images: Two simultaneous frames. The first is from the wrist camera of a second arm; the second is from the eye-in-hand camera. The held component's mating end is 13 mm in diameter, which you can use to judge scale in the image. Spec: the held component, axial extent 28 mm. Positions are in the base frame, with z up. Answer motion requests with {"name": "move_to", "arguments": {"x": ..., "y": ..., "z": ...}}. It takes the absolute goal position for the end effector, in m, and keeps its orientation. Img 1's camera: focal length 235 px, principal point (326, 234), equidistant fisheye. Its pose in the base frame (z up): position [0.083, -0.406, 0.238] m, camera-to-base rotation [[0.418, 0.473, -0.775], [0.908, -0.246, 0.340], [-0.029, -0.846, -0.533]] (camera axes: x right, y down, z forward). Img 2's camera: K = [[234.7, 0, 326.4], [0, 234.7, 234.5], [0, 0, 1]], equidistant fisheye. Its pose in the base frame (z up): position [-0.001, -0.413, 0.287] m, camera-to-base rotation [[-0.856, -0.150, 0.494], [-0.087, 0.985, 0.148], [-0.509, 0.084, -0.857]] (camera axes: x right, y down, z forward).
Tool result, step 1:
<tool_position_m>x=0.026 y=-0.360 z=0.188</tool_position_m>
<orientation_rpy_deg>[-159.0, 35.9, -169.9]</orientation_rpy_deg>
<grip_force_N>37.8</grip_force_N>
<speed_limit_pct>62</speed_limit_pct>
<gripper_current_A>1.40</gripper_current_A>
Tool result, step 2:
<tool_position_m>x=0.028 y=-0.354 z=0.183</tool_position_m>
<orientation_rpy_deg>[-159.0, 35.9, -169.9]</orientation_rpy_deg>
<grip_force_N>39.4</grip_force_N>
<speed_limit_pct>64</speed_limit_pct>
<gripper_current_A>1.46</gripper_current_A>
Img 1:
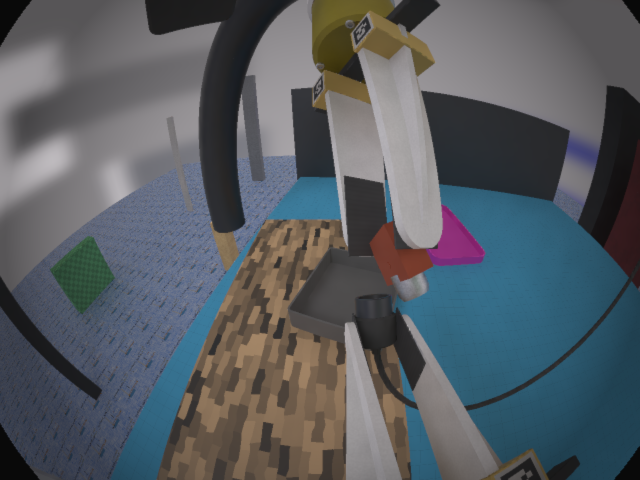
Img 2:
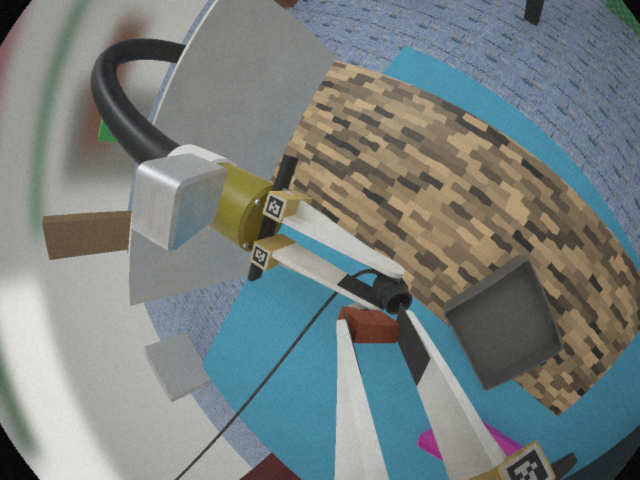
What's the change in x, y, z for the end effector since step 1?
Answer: x=0.002 y=0.006 z=-0.005
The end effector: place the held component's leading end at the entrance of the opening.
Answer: {"name": "move_to", "arguments": {"x": 0.006, "y": -0.358, "z": 0.164}}
